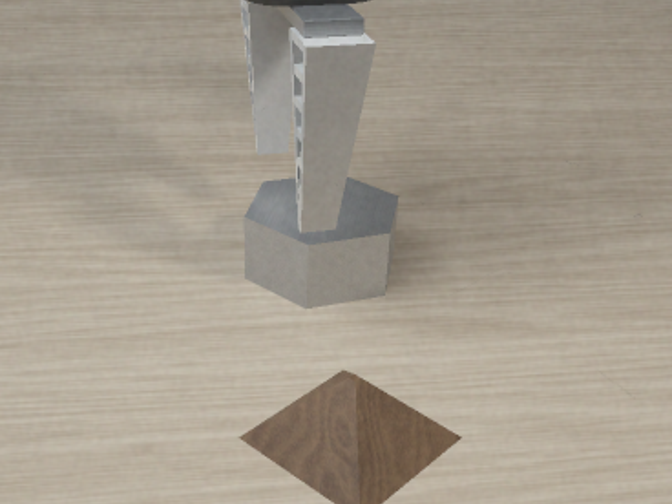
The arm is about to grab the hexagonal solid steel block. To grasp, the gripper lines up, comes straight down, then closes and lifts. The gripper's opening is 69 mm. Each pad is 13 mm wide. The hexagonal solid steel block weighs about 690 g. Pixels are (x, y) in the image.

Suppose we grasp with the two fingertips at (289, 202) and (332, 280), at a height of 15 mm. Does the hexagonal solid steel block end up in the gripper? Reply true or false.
true
